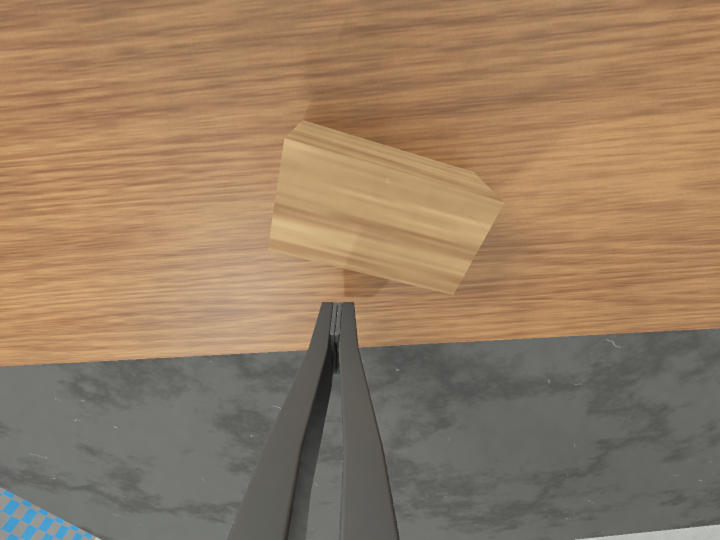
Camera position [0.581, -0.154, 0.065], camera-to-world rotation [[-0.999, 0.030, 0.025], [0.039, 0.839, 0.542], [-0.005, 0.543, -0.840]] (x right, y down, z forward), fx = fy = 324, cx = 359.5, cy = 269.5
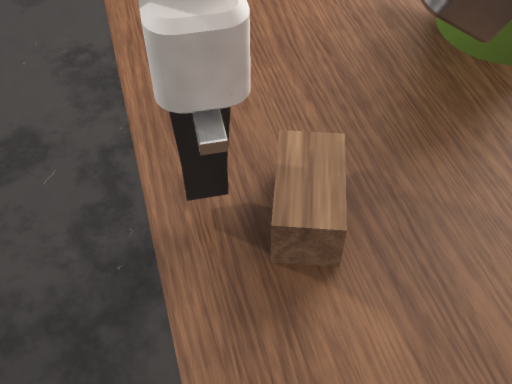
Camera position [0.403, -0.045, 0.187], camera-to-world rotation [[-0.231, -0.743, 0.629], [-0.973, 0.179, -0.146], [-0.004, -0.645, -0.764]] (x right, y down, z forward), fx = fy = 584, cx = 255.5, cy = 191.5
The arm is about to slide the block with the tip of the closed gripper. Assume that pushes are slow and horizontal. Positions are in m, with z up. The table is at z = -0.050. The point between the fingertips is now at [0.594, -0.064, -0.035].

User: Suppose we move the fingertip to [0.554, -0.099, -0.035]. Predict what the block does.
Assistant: It slides, and turns counterclockwise by about 35° (seen from above).
